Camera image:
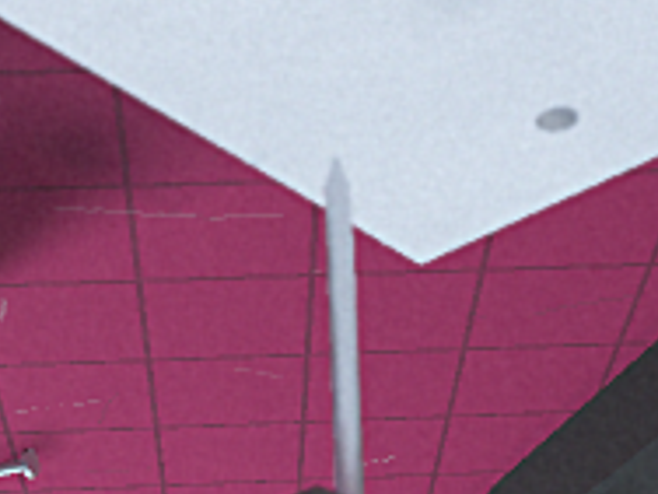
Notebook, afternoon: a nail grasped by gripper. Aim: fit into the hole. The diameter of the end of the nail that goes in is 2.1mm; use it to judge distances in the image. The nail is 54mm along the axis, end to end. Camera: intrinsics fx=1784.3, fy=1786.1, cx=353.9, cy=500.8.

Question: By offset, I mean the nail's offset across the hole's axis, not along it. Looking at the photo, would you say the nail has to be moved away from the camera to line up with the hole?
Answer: Yes
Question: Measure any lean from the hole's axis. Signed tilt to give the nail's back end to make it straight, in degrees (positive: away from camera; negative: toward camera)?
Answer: +8°
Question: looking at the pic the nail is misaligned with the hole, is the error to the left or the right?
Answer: to the left
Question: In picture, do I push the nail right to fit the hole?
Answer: Yes
